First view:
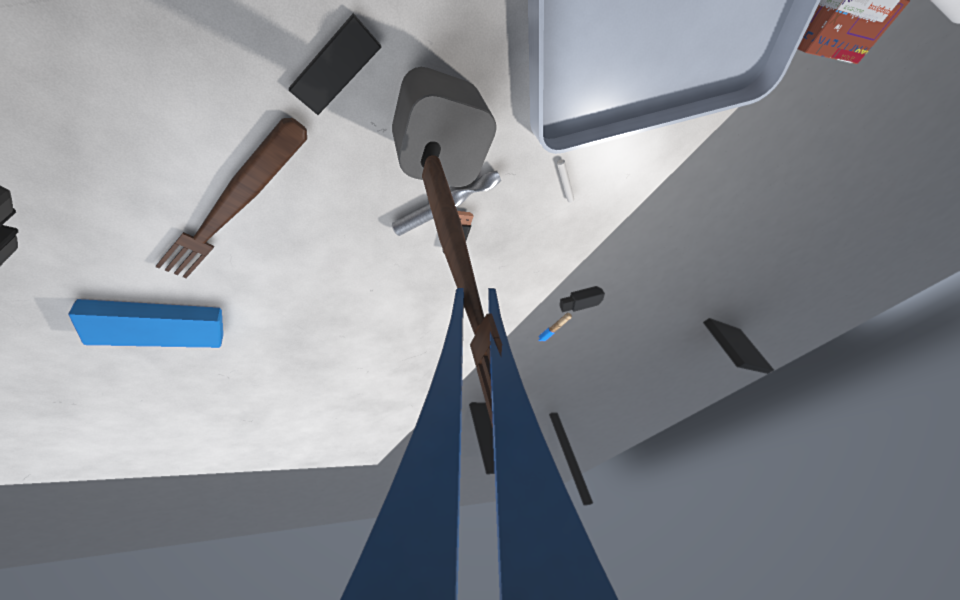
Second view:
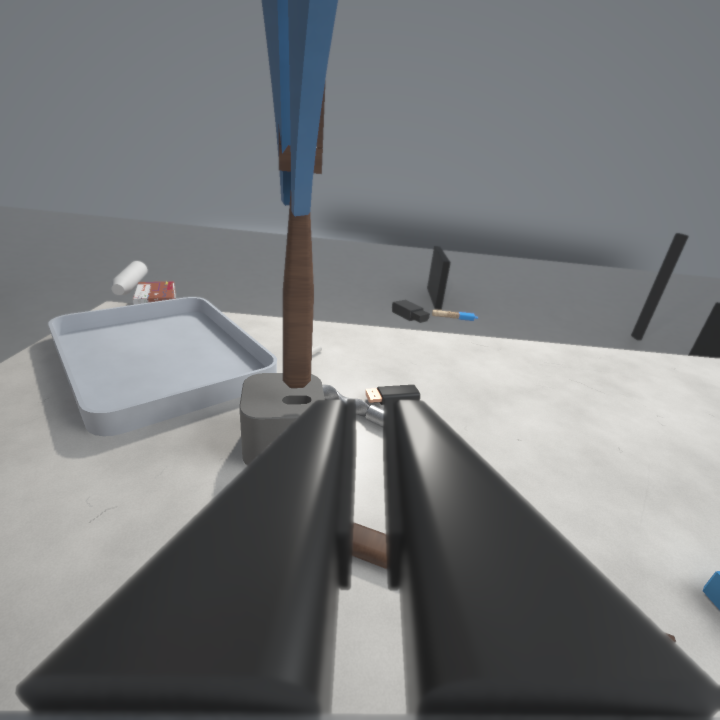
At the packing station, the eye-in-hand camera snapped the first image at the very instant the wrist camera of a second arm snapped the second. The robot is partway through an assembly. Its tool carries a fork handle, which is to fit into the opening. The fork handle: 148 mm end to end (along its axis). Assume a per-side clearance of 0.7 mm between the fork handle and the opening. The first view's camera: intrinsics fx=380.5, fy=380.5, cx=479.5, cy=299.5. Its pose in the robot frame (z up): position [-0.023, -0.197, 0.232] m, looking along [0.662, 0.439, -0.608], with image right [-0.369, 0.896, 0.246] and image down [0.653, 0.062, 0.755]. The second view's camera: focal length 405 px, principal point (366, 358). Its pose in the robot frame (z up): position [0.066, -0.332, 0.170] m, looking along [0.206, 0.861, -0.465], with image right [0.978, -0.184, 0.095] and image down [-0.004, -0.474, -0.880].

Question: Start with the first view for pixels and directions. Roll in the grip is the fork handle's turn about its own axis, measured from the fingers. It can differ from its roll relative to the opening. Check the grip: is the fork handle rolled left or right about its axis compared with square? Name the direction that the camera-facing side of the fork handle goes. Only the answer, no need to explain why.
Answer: right
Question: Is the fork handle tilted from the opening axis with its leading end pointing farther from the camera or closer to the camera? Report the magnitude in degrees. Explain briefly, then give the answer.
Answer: If it were straight, the fork handle would be seen about 32° from end-on
It's seen about 32° from end-on
Its back end leans 32 - 32 = 0°
=> 0°
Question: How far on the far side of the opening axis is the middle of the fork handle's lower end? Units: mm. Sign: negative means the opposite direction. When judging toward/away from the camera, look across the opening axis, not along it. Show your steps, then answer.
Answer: The first view: leading end at (429, 164), opening at (430, 155)
The second view: leading end at (296, 386), opening at (296, 399)
Let g be the gap along the axis, d the offset away from the first view's camera, and s the offset to the right in the first view
s ≈ -2.0 mm
In the first view it looks 4.2 mm out along the axis: 0.51 g + 0.86 d + 0.01 s = 4.2
In the second view it looks 7.7 mm out along the axis: 0.83 g + 0.32 d + 0.46 s = 7.7
Solving: g = 11.0 mm, d = -1.6 mm
=> -1.6
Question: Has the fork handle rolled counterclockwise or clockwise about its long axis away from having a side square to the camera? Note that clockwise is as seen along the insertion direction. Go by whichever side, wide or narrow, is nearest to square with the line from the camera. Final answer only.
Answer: clockwise
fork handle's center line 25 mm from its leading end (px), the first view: (438, 192)
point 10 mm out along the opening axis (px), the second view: (297, 385)
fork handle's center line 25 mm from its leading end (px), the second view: (297, 346)
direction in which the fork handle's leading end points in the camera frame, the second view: [-0.09, 0.88, 0.46]
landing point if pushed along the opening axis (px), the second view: (296, 402)
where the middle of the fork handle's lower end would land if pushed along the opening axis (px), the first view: (426, 154)
